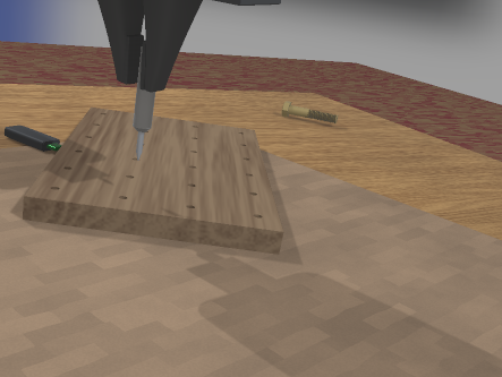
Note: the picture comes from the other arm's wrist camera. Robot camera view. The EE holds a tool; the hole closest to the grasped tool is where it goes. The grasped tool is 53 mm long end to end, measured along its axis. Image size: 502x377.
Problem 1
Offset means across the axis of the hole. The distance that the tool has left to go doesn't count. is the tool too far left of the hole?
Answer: no
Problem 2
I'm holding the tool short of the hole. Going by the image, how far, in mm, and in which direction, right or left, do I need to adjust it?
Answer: 5.0 mm, left
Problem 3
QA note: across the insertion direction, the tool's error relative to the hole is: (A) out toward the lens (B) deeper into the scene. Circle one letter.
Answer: B
